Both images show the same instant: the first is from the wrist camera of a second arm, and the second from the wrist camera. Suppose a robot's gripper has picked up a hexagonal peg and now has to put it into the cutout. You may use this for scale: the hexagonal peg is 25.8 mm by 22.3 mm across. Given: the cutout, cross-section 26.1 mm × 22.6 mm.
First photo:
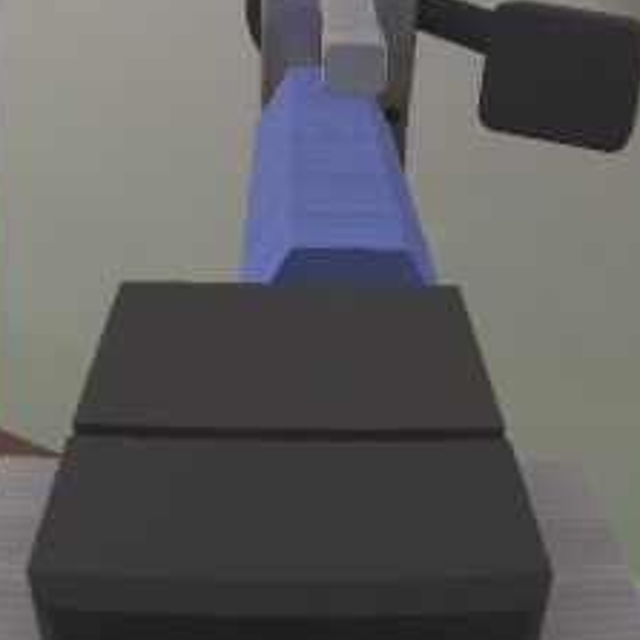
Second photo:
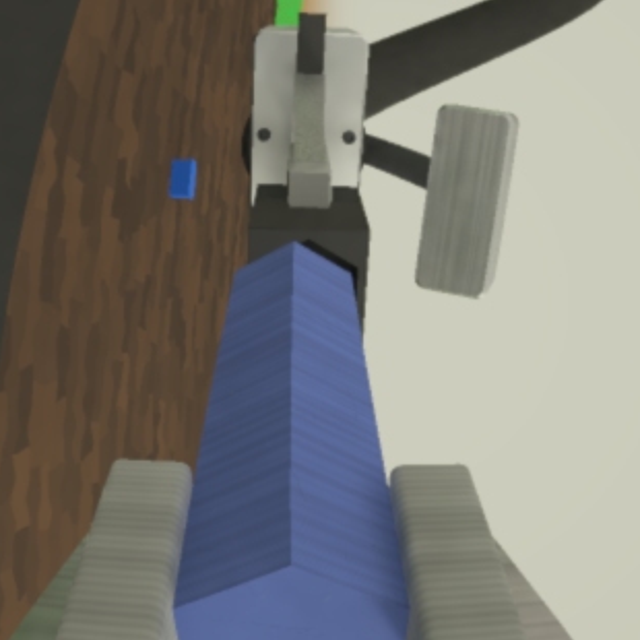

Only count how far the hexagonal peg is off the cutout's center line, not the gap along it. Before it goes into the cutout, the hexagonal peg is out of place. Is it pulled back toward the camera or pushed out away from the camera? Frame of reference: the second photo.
Pulled back

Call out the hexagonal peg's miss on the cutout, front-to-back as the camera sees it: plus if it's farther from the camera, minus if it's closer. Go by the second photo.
-7 mm

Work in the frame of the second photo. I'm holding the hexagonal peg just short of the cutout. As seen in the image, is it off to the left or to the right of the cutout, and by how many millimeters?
To the left, 3 mm

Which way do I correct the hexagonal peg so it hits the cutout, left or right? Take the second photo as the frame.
right
